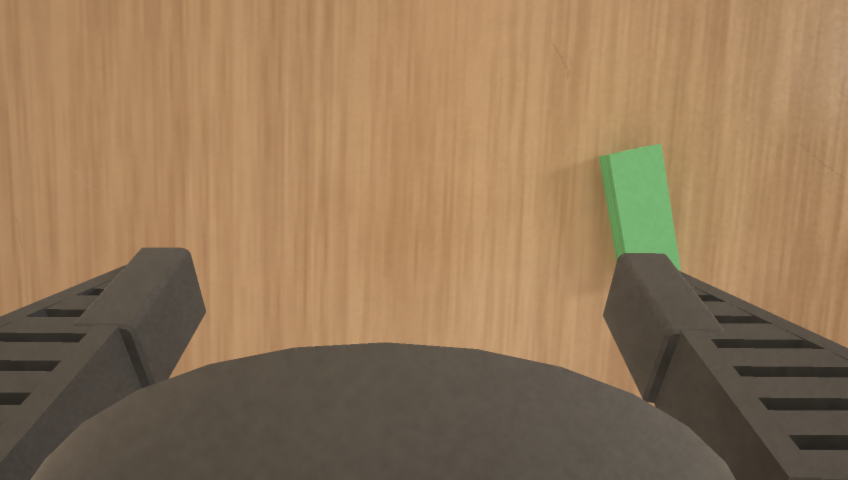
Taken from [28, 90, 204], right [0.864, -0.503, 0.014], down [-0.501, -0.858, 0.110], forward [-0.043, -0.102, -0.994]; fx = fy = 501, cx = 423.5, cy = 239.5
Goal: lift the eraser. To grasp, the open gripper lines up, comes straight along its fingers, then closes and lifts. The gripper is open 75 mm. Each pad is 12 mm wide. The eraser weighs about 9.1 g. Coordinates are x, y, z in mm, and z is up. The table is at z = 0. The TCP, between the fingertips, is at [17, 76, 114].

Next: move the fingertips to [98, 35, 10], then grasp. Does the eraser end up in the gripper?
Yes.

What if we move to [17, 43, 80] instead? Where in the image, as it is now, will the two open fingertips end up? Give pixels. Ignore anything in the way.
[327, 364] and [617, 366]

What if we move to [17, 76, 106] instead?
[217, 274] and [593, 278]

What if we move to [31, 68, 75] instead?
[328, 250] and [614, 254]

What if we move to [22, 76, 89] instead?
[265, 249] and [586, 253]
